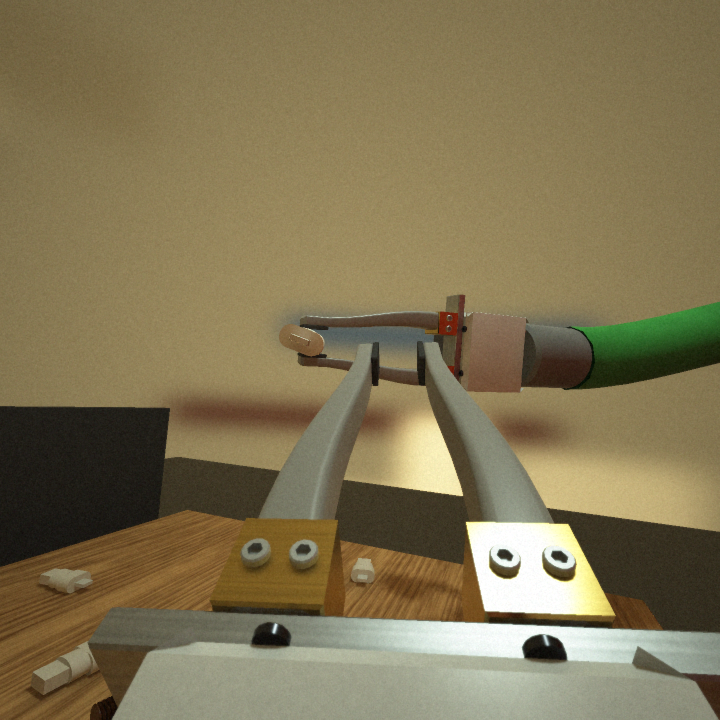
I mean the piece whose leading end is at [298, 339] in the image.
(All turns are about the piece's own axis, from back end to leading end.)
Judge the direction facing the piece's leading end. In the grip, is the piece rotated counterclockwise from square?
No
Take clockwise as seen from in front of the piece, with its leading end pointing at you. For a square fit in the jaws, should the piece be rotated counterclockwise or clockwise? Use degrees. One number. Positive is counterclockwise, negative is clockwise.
+17
